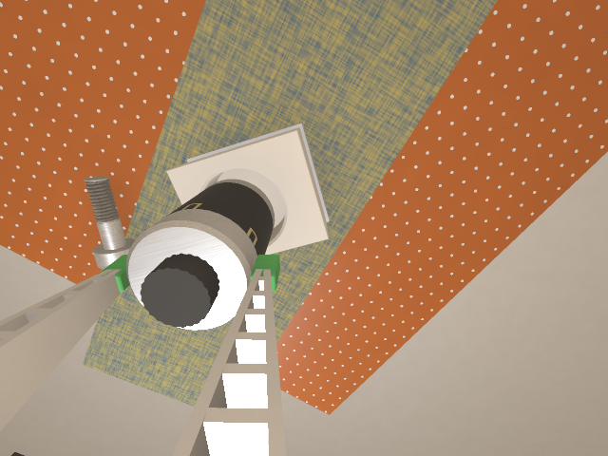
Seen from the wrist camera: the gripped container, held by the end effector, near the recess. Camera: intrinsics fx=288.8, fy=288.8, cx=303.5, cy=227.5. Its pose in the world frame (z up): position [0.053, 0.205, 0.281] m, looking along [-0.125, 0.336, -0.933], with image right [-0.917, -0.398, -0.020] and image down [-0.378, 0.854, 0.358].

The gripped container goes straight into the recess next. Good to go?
Yes. It's lined up and straight, so slide it straight in.
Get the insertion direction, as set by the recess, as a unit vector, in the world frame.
[0.00, 0.00, -1.00]
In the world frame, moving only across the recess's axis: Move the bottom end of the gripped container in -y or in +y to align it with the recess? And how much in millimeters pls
1.1 mm -y
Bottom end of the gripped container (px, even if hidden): [236, 216]
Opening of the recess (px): [242, 211]
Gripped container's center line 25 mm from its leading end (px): [226, 229]
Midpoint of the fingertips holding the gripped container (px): [201, 262]
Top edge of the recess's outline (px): [239, 169]
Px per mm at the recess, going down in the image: 1.3
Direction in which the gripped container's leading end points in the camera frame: [0.02, -0.36, 0.93]
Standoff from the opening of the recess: 10.2 mm
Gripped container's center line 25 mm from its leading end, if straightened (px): [226, 229]
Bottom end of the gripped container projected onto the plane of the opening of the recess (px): [239, 212]
